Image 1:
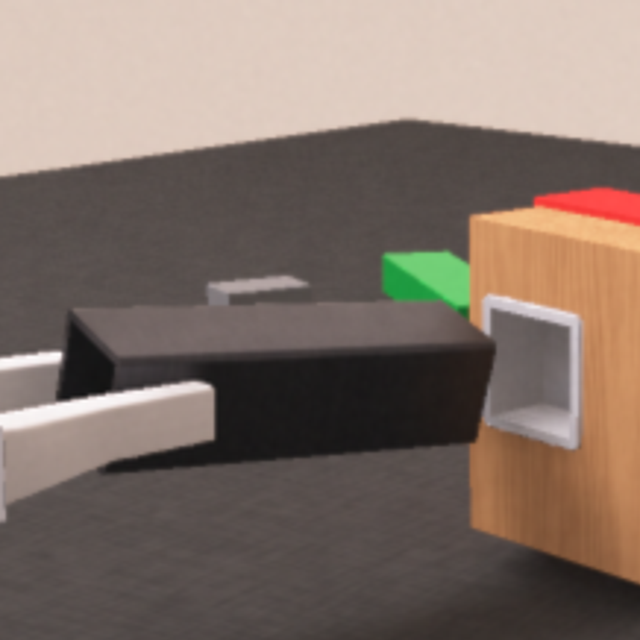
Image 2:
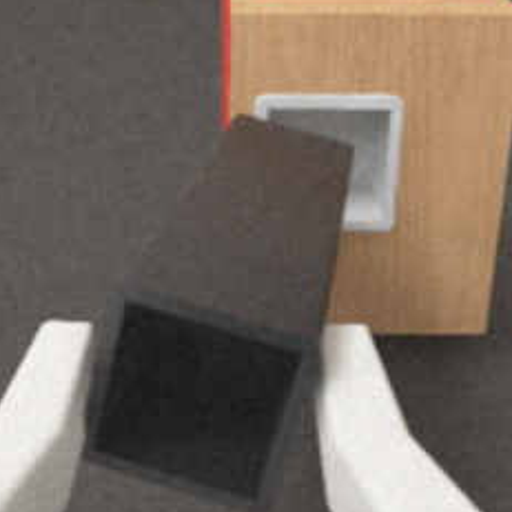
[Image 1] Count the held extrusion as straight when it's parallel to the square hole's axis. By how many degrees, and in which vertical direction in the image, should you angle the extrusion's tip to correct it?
8° up
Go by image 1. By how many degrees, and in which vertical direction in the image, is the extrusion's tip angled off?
8° down
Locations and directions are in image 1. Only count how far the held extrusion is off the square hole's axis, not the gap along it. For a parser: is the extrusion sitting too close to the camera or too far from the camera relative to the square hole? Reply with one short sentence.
It is too far from the camera.
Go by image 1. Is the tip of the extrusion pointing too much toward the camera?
Yes
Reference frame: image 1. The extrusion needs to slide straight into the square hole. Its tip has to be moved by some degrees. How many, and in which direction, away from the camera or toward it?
7 degrees, away from the camera.
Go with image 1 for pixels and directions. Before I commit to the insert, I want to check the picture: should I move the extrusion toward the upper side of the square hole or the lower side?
Move it toward the lower side in the picture.
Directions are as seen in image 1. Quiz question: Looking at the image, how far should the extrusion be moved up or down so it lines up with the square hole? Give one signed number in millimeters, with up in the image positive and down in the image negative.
-5 mm
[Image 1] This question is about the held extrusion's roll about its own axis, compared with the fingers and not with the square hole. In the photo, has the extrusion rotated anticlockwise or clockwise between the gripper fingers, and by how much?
It has rotated 13° clockwise between the fingers.
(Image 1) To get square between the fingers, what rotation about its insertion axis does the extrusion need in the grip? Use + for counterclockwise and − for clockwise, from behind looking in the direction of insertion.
13°
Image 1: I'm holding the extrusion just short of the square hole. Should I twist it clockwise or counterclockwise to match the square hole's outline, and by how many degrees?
Counterclockwise, 13 degrees.
